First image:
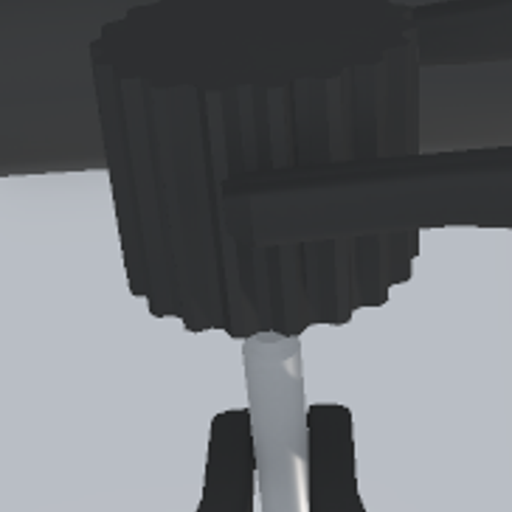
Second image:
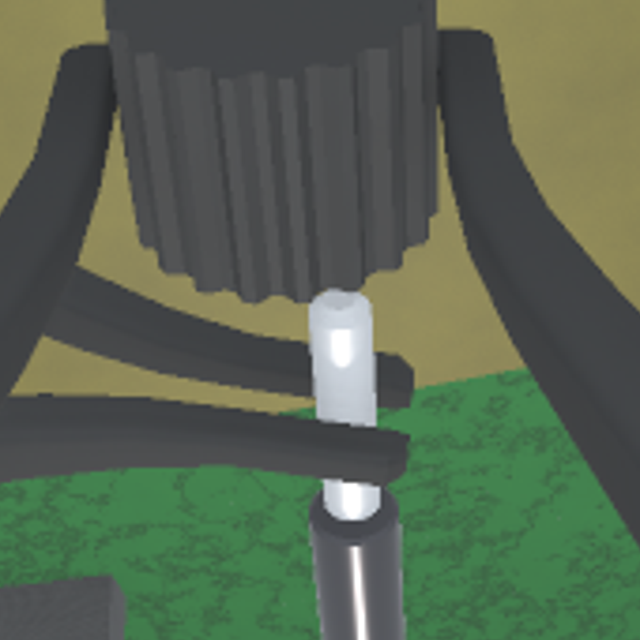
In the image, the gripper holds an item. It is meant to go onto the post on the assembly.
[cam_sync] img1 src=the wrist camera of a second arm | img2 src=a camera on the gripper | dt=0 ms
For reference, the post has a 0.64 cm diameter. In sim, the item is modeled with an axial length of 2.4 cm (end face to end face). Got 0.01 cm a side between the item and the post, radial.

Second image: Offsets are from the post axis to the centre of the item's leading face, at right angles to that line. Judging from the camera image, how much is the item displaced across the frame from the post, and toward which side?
4 mm toward the left
